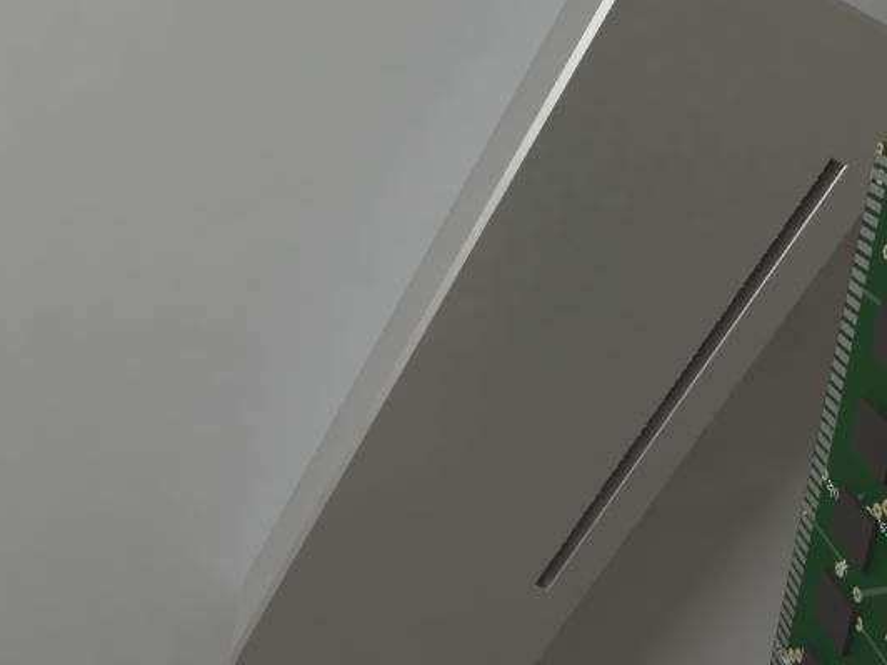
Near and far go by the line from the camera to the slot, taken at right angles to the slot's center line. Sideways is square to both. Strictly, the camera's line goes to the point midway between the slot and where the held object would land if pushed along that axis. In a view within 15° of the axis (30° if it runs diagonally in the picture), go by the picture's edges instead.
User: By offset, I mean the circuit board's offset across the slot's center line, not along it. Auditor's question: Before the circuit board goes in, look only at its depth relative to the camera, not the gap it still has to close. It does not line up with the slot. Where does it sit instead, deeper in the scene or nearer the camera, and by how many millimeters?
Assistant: Nearer the camera, 2 mm
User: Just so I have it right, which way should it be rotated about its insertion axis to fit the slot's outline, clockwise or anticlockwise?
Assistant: Clockwise
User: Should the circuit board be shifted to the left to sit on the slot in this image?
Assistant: Yes
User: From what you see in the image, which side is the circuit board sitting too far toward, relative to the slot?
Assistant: The right
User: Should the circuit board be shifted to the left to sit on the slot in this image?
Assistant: Yes
